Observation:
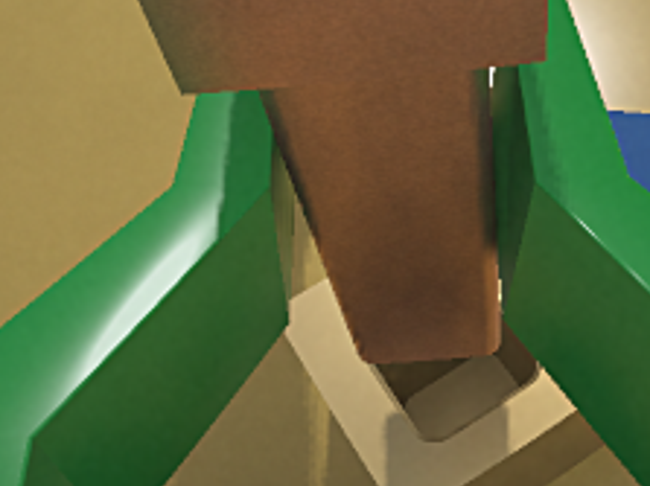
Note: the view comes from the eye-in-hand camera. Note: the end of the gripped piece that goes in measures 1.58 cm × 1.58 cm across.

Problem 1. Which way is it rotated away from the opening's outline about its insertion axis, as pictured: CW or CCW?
CW
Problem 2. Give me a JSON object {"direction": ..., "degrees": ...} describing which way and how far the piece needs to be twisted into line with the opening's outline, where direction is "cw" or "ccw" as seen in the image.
{"direction": "ccw", "degrees": 29}
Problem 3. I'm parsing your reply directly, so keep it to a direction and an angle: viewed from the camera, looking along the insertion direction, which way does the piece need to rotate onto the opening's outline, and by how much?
counterclockwise 29°
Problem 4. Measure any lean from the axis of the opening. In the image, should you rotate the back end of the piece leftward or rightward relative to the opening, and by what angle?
Leftward, 4°
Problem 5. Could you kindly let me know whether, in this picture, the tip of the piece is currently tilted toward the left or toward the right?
The tip is tilted toward the left.
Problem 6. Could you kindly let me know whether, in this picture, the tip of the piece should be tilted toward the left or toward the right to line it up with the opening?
The tip should be tilted toward the right.
